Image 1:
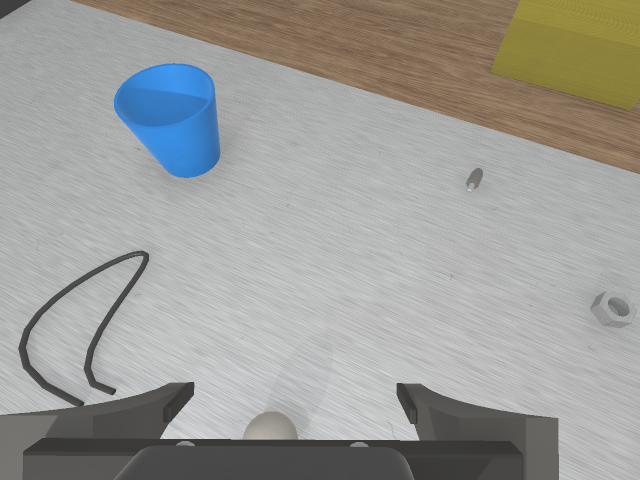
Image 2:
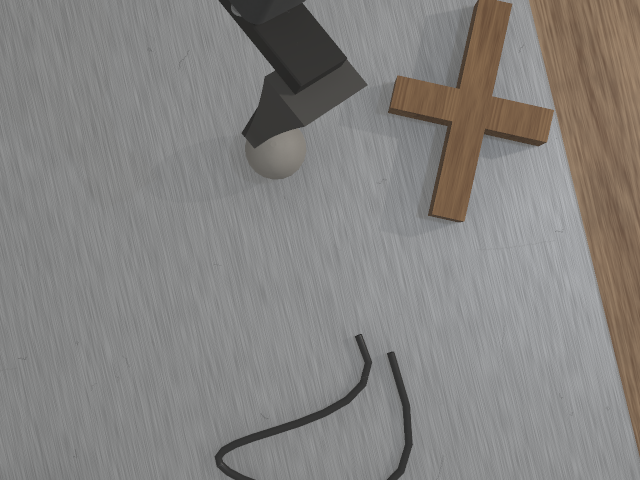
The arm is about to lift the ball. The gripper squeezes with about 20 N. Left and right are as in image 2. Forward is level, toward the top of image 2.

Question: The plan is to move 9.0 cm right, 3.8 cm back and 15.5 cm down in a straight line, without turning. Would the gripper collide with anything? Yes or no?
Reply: No
